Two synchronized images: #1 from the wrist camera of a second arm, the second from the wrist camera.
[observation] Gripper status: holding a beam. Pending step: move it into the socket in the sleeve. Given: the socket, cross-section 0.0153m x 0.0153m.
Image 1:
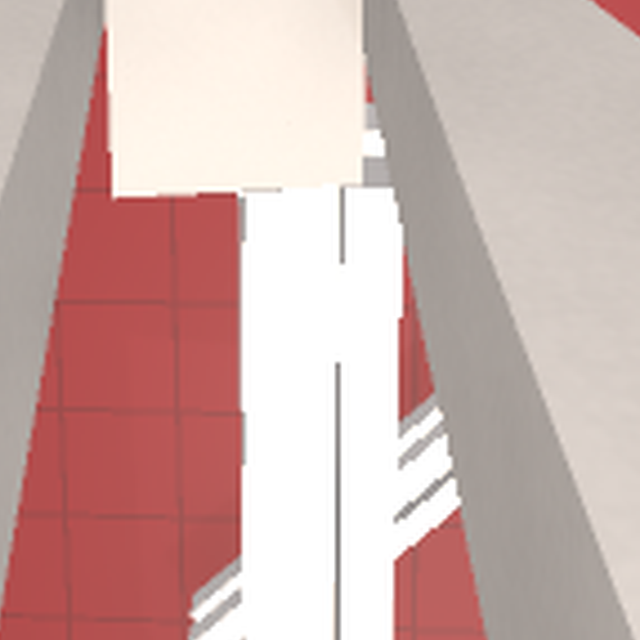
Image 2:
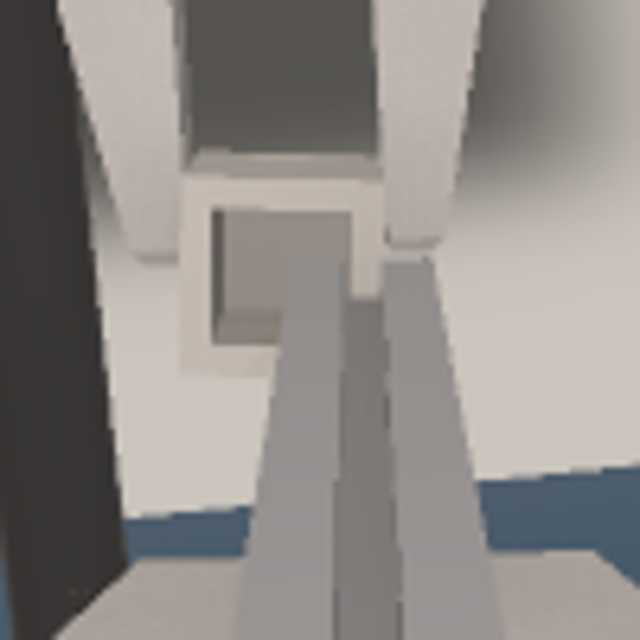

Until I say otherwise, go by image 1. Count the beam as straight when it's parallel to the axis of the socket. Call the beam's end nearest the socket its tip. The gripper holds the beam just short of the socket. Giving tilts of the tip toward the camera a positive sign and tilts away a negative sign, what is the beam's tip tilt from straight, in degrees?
+2.2°
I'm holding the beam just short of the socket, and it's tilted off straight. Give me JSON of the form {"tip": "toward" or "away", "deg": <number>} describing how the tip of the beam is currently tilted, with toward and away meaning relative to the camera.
{"tip": "toward", "deg": 2.2}
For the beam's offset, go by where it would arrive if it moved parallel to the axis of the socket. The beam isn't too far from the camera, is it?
Yes, it is.
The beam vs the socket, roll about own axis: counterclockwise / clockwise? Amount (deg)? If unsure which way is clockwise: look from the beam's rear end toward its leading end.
Counterclockwise, 2.4°
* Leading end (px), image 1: (315, 144)
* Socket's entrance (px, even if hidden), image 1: (227, 125)
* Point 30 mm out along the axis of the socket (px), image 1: (232, 395)
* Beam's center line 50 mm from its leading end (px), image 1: (313, 548)
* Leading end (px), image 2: (363, 326)
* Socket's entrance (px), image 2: (281, 278)
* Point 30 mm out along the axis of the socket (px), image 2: (269, 337)
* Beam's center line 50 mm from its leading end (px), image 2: (366, 477)
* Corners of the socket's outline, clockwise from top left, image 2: (212, 208), (352, 211), (349, 348), (210, 345)
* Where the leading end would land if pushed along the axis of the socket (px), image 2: (363, 317)
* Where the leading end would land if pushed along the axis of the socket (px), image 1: (315, 99)
